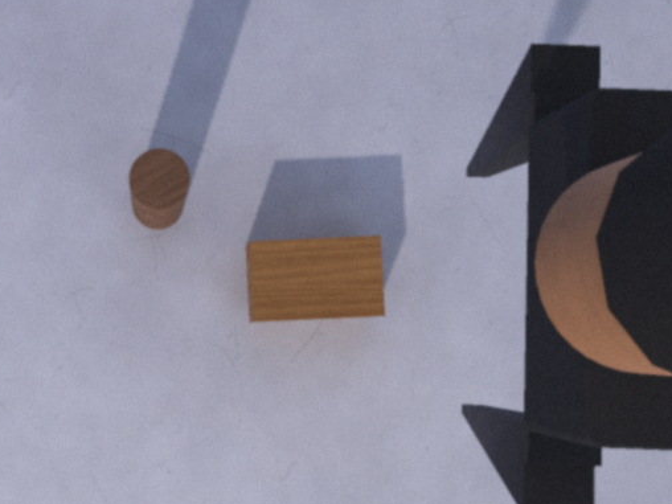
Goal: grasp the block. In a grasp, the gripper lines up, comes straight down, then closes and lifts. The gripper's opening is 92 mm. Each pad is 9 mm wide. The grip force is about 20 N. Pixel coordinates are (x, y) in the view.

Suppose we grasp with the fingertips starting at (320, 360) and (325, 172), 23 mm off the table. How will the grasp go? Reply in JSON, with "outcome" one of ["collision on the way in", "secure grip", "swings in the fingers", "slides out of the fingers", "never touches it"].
{"outcome": "secure grip"}
